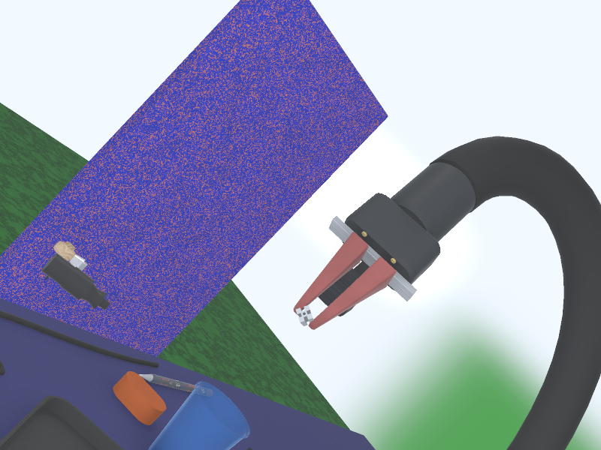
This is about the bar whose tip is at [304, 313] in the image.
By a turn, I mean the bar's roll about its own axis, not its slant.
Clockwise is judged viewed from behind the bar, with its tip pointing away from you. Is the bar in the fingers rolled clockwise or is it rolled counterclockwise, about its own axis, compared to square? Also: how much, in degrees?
counterclockwise, 26.2°
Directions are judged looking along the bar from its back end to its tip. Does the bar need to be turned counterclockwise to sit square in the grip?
no
